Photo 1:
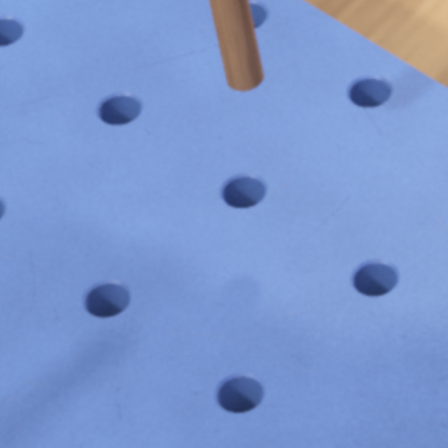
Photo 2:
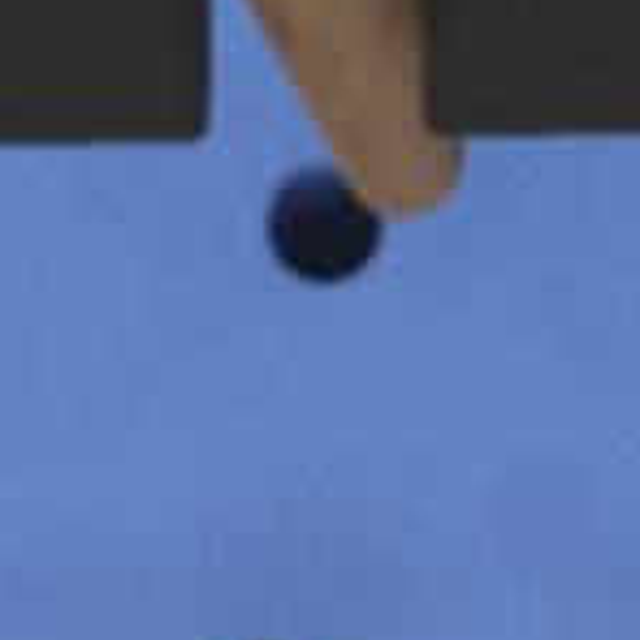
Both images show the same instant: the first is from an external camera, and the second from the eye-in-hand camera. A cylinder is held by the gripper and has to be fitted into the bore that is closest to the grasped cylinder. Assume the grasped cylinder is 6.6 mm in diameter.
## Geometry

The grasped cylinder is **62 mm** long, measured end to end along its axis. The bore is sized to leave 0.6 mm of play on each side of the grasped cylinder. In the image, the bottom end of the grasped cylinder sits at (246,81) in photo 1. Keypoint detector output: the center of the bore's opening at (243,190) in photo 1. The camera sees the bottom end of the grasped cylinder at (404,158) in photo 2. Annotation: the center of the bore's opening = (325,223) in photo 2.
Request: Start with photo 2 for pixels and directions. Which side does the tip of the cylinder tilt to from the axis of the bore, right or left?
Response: Right

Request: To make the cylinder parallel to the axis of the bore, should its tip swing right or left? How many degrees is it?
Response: Left, 5°
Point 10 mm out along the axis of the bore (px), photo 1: (238,153)
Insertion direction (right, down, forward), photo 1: [-0.04, 0.76, 0.65]
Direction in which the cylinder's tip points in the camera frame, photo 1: [0.04, 0.80, 0.60]
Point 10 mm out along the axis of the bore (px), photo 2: (325,204)
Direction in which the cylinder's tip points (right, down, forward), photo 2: [0.13, -0.14, 0.98]
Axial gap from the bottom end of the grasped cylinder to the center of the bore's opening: 30.9 mm
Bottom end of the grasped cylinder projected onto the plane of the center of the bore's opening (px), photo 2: (387,226)
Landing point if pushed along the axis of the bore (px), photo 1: (261,200)
